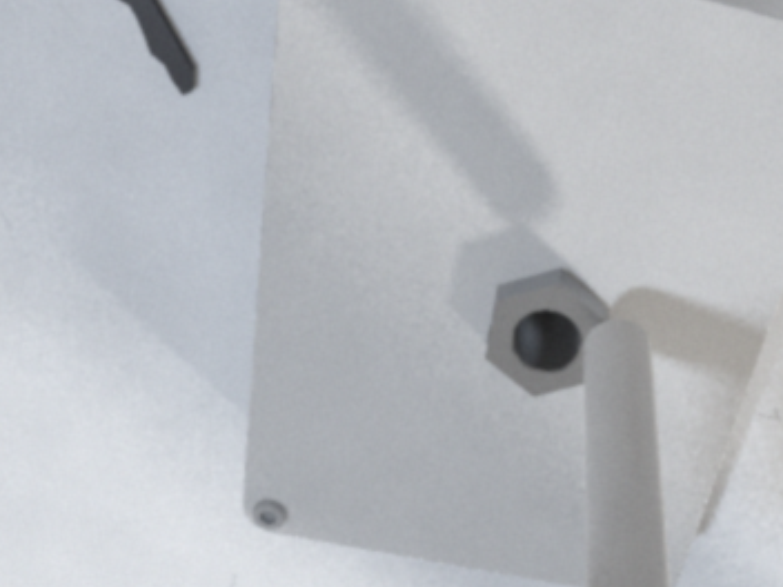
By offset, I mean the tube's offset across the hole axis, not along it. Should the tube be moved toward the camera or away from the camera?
away from the camera
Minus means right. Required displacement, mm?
12 mm
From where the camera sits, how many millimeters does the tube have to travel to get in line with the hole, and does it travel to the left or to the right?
12 mm, to the left
